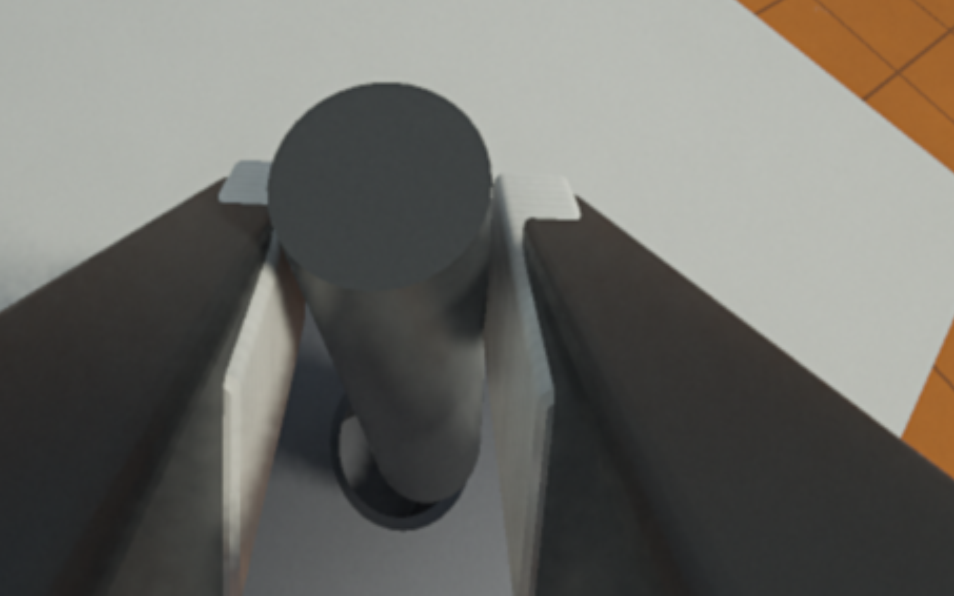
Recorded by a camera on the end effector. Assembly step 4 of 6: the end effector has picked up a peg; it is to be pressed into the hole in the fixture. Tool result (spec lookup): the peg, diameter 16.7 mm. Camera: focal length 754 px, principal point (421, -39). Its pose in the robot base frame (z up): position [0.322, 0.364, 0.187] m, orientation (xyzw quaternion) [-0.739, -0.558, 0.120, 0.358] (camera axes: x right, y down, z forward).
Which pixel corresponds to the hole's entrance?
(402, 440)

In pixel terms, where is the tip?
(426, 436)

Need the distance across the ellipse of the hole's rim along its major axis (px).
144 px

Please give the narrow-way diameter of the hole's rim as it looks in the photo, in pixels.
120 px

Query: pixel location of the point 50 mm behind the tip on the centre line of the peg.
(407, 328)

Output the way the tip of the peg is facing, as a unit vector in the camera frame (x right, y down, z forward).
[0.05, 0.69, 0.73]

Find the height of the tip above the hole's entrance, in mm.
13.8 mm

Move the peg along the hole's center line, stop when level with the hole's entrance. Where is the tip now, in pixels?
(408, 453)

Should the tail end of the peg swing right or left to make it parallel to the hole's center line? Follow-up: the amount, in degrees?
Right, 16°

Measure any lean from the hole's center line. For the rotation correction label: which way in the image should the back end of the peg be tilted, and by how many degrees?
Right, 16°

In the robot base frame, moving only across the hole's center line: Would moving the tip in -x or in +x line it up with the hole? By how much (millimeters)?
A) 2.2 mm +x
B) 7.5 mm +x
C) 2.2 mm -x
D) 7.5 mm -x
C

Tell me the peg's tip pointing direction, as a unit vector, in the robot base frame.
[0.11, 0.25, -0.96]

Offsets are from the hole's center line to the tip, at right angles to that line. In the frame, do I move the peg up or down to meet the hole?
up

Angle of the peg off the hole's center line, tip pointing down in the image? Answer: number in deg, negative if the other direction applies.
1

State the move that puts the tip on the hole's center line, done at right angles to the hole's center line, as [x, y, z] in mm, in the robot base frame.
[-2.2, -0.2, 0.0]

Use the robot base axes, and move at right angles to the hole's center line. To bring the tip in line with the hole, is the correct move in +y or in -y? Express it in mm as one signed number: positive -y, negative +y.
0.2

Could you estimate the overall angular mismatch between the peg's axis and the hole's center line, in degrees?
16°
